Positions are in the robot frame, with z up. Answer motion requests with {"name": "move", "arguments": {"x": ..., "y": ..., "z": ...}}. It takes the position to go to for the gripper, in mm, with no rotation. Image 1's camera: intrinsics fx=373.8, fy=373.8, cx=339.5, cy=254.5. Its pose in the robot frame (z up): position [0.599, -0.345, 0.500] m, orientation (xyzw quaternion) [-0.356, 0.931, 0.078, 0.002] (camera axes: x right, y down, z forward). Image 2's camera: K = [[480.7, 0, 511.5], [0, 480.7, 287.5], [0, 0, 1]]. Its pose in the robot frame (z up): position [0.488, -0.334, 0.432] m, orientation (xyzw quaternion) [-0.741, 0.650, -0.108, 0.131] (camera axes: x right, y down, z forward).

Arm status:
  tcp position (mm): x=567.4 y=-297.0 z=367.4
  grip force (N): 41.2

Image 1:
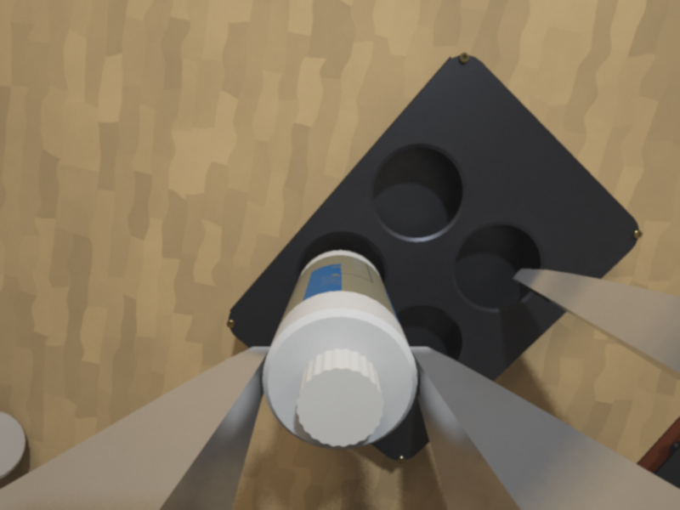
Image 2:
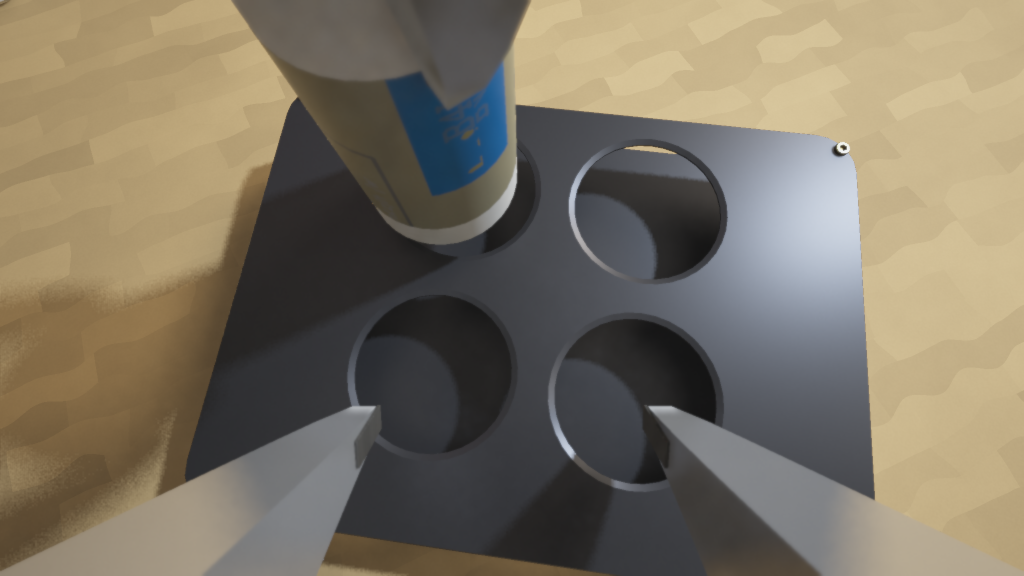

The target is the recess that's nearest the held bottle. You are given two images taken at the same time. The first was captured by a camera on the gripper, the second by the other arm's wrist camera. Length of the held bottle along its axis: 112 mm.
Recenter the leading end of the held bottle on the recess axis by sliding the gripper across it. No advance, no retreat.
{"name": "move", "arguments": {"x": 570.2, "y": -302.0, "z": 367.6}}
